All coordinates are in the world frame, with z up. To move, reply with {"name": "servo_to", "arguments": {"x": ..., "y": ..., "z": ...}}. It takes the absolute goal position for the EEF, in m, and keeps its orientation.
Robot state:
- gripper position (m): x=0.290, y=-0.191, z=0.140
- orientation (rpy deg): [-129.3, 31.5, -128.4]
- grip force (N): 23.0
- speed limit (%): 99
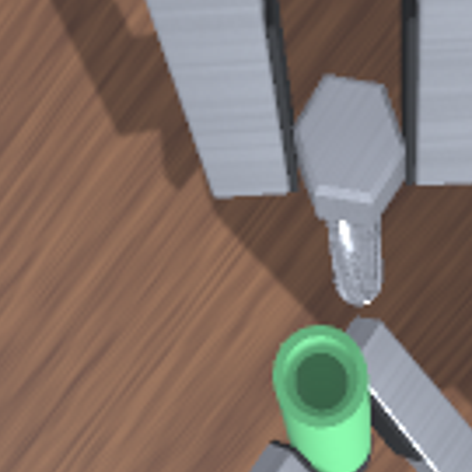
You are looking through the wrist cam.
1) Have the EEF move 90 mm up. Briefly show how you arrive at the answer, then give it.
Now at x=0.290, y=-0.191, z=0.140
Move by x=0.000, y=0.000, z=0.090
x: 0.290 + 0.000 = 0.290
y: -0.191 + 0.000 = -0.191
z: 0.140 + 0.090 = 0.230
Answer: {"name": "servo_to", "arguments": {"x": 0.290, "y": -0.191, "z": 0.230}}
